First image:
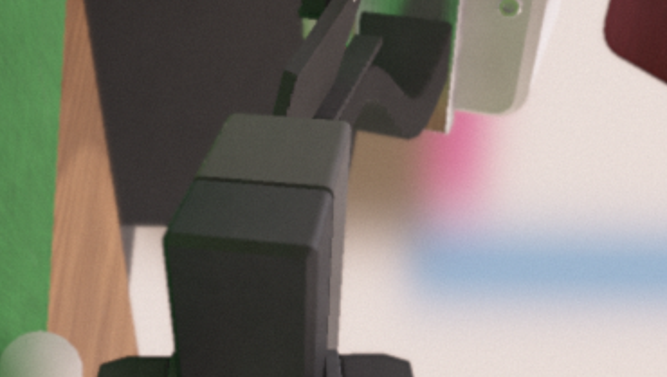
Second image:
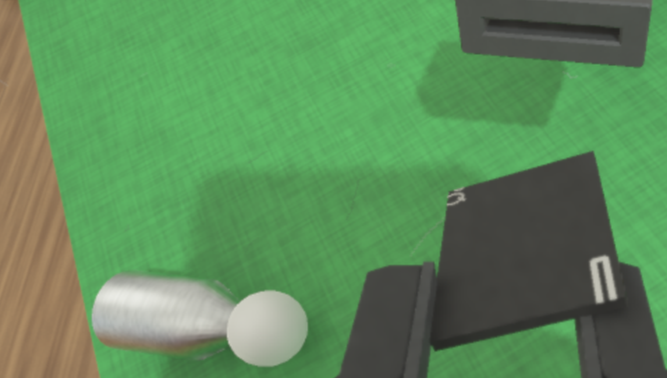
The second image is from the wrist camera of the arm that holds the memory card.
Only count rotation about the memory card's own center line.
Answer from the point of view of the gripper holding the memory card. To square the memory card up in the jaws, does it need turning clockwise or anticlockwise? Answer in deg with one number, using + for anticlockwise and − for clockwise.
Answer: -17
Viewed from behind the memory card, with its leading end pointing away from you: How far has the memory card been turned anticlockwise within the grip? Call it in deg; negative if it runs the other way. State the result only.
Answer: 17
